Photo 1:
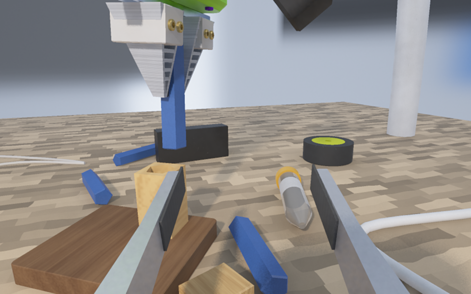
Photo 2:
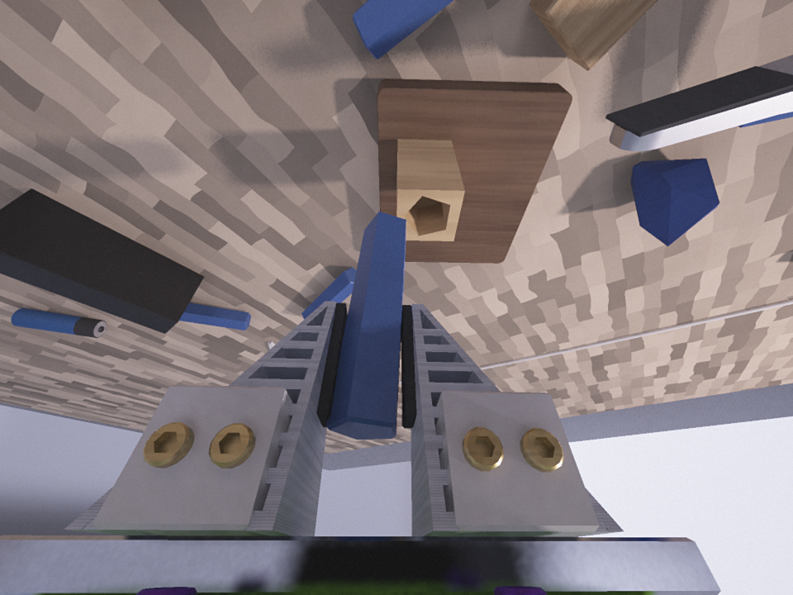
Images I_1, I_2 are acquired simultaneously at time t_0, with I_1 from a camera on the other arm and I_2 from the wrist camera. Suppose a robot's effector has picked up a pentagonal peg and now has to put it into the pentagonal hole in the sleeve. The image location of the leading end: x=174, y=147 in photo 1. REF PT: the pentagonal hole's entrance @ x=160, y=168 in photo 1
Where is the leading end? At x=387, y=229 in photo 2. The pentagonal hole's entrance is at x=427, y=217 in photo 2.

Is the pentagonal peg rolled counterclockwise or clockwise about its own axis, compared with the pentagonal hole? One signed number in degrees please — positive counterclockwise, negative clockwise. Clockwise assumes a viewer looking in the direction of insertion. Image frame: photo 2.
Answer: 2

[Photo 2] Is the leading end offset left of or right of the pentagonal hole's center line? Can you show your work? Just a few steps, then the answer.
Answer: Leading end at x=387, y=229, pentagonal hole at x=427, y=217
Gap along the axis ≈ 9.2 mm
Pushed straight in, it lands at x=388, y=212
Its miss has a component of 39.6 px left
Scale that way ≈ 2.96 px/mm
Offset = 39.6 / 2.96 = 13.4 mm
=> left

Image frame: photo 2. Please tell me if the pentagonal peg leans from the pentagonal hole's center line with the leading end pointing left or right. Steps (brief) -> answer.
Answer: Leading end at x=387, y=229
50 mm back along its center line: x=369, y=380
If it were straight, that would be at x=381, y=381
The difference has a component of 11.5 px left
At about 4.83 px/mm, that's 11.5 / 4.83 = 2.4 mm
Its rear end leans asin(2.4 / 50) = 3° that way, so its leading end points right
=> right

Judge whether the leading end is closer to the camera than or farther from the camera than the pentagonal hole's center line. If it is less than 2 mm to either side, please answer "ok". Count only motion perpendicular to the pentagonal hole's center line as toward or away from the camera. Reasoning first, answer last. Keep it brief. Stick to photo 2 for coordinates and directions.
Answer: Photo 2: leading end at x=387, y=229, pentagonal hole at x=427, y=217
Photo 1: leading end at x=174, y=147, pentagonal hole at x=160, y=168
Let g be the gap along the axis, d the offset away from photo 2's camera, and s the offset to the right in photo 2
s ≈ -13.4 mm
In photo 2 it looks 1.8 mm out along the axis: 0.59 g + 0.81 d + 0.09 s = 1.8
In photo 1 it looks 12.0 mm out along the axis: 0.95 g + 0.14 d - 0.27 s = 12.0
Solving: g = 9.3 mm, d = -3.0 mm
=> closer

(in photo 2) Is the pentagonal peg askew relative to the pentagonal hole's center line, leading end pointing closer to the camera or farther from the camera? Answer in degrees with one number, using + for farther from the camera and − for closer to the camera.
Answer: 0
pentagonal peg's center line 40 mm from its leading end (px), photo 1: x=171, y=79
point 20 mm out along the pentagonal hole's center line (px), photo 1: x=158, y=134
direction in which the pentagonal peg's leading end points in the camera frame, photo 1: [-0.01, 0.98, 0.20]
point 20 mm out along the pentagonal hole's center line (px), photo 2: x=432, y=257
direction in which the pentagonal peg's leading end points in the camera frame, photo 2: [0.05, -0.77, 0.63]
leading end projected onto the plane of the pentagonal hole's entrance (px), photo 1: x=174, y=162

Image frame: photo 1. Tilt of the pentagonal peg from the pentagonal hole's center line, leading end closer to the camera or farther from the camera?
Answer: closer

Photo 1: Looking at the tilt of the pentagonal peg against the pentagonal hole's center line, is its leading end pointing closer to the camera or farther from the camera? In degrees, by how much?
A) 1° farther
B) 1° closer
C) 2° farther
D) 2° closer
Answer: D

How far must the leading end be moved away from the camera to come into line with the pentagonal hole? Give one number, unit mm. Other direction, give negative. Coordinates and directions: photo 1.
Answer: -10.9

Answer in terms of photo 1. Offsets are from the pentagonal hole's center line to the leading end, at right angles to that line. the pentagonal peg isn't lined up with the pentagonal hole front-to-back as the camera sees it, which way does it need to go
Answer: forward, toward the camera
